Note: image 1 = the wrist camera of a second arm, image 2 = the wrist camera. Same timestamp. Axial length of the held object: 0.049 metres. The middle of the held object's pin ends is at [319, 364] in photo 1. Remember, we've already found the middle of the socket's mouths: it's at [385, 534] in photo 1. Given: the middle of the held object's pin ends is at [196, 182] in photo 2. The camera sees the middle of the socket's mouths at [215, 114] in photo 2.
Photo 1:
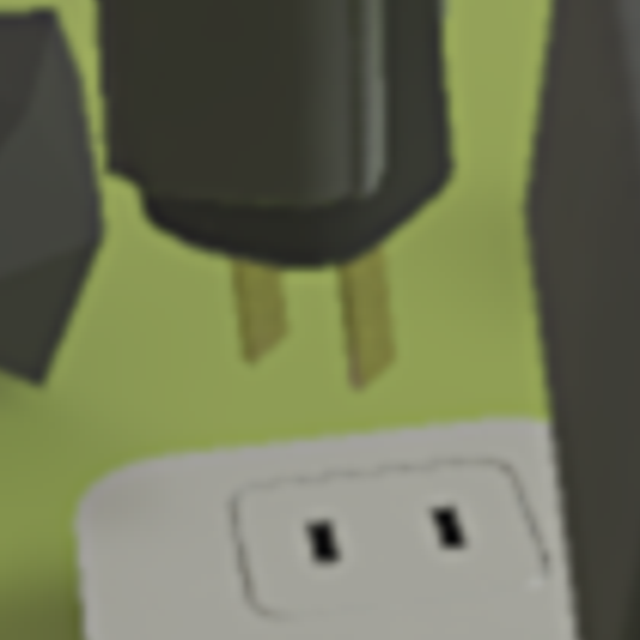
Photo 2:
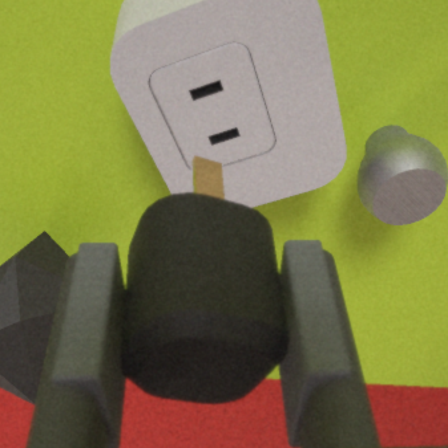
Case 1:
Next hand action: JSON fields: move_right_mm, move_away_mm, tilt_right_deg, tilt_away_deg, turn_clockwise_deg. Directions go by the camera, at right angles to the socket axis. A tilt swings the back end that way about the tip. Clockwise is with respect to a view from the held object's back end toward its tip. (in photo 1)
{"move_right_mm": 5.8, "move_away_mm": -6.2, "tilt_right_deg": 3, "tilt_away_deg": 0, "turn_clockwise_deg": -41}

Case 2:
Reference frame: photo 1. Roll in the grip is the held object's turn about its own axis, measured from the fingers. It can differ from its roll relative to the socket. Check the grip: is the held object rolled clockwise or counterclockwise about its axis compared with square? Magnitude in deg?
Clockwise, 21°
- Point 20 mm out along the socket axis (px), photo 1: [378, 362]
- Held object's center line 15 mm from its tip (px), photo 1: [303, 231]
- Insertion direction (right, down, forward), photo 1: [0.05, 0.90, 0.42]
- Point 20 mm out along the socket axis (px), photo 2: [218, 165]
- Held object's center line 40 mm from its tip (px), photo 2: [202, 328]
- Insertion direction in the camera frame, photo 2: [-0.04, -0.77, 0.64]
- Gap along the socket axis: 16.5 mm
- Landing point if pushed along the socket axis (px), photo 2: [196, 140]
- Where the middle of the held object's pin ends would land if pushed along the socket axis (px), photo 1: [326, 502]

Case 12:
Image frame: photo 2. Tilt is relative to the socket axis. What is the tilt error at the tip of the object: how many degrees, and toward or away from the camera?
3° toward the camera

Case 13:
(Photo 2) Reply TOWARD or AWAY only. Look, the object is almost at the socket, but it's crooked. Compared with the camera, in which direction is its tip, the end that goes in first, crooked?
TOWARD
